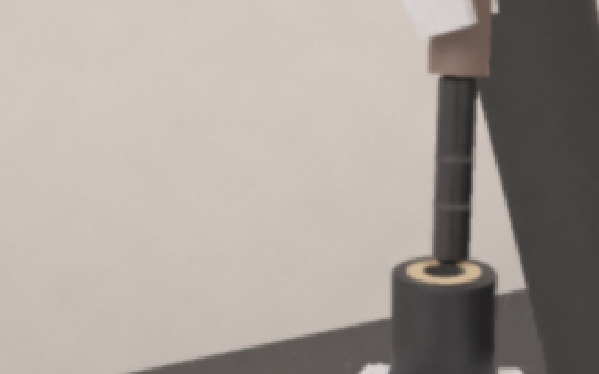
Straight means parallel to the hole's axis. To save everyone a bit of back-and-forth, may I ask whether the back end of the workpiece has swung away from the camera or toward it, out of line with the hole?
Away
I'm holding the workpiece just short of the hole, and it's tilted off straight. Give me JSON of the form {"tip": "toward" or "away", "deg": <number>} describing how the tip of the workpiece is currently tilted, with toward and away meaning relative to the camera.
{"tip": "toward", "deg": 6}
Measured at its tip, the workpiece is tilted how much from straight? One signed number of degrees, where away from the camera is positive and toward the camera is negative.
-6°
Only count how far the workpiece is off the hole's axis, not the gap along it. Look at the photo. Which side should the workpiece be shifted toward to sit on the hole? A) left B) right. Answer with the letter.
A
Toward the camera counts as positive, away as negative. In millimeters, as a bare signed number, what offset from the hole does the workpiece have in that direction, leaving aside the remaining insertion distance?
-4
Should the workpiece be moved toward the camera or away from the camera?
toward the camera
